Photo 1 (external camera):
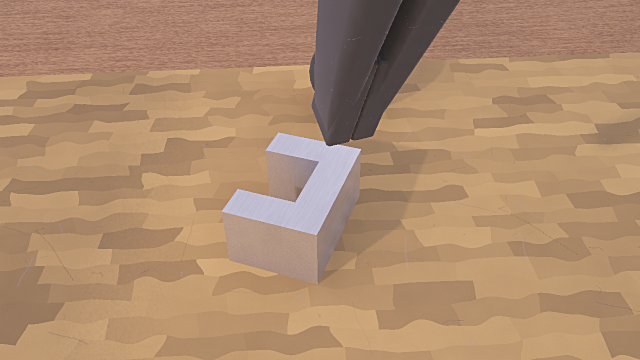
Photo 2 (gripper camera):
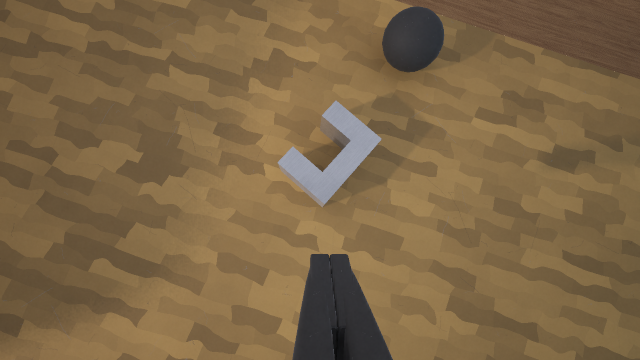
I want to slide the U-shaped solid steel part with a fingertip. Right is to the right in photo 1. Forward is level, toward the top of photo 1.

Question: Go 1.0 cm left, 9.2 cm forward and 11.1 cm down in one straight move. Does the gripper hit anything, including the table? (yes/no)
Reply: yes
